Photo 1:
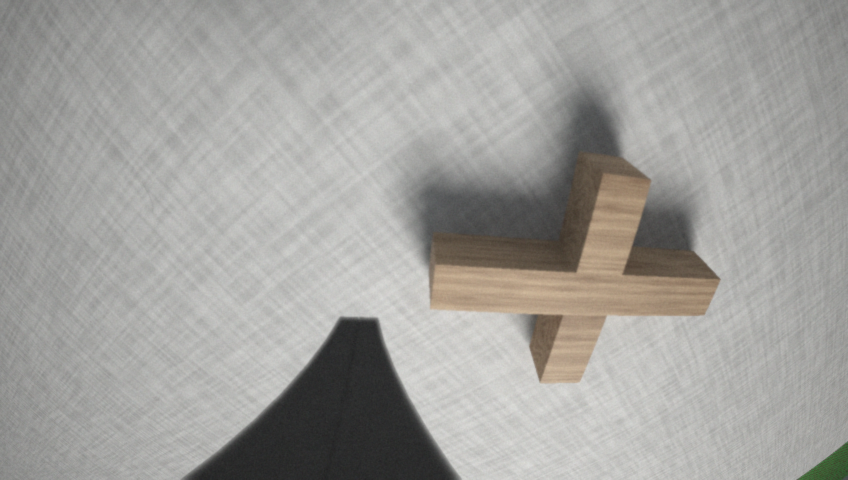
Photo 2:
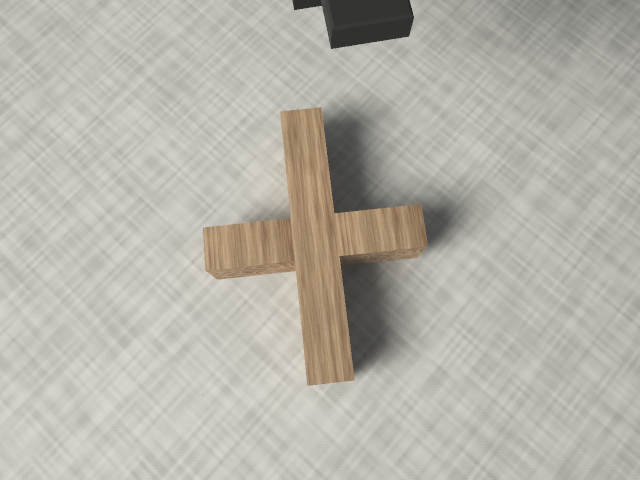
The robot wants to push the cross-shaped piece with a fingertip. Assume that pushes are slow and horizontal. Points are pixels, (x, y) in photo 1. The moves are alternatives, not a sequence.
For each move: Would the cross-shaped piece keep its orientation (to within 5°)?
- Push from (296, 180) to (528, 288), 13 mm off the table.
No.
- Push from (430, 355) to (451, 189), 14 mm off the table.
No.
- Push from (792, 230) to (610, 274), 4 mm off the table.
No.
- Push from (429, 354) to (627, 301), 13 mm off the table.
No.
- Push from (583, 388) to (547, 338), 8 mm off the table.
No.
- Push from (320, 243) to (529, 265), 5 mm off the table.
Yes.
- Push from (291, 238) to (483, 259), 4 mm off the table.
Yes.
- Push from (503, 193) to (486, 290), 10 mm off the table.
No.
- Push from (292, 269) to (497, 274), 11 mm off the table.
Yes.
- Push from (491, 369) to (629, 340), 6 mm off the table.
No.
